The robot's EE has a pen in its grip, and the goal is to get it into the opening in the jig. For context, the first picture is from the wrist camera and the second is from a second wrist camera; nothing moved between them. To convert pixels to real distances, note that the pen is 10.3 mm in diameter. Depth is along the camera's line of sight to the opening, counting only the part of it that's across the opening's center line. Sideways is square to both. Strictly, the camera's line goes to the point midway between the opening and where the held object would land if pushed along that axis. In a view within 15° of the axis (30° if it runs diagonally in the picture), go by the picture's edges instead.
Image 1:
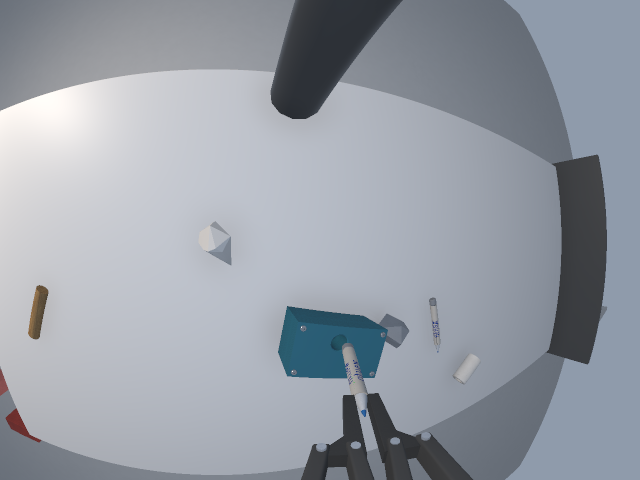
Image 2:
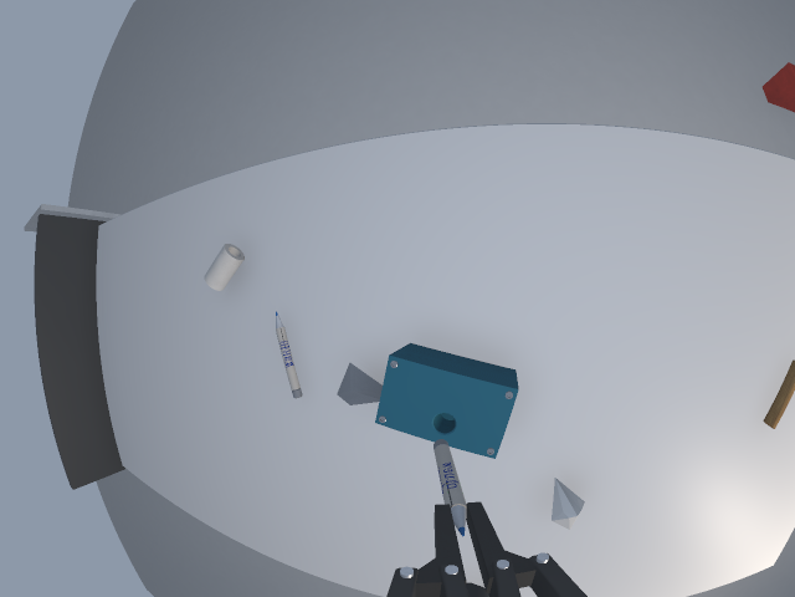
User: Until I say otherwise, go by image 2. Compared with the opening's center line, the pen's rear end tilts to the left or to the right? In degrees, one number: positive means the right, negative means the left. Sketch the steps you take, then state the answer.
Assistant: Leading end at (440, 445)
50 mm back along its center line: (450, 484)
If it were straight, that would be at (422, 484)
The difference has a component of 24.9 px to the right
At about 1.84 px/mm, that's 24.9 / 1.84 = 13.5 mm
Its rear end leans asin(13.5 / 50) = 16° that way, so its leading end points to the left
Answer: +16
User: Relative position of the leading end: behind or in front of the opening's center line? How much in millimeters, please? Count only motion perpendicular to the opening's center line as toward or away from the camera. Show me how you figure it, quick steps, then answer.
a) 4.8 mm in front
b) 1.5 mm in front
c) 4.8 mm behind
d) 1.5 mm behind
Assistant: Image 2: leading end at (440, 445), opening at (444, 423)
Image 1: leading end at (347, 347), opening at (339, 343)
Let g be the gap along the axis, d the offset away from image 2's camera, and s the offset to the right in image 2
s ≈ 4.2 mm
In image 2 it looks 14.3 mm out along the axis: 0.42 g + 0.91 d - 0.02 s = 14.3
In image 1 it looks 7.6 mm out along the axis: 0.53 g - 0.41 d - 0.74 s = 7.6
Solving: g = 23.9 mm, d = 4.8 mm
Answer: c
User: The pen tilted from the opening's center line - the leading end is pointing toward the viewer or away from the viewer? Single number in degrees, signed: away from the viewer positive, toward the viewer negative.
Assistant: +7
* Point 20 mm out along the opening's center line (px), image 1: (347, 351)
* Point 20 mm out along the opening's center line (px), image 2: (438, 435)
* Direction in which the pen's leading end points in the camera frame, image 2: [0.02, -0.01, 1.00]
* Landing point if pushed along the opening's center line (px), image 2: (446, 431)
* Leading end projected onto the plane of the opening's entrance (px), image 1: (337, 338)
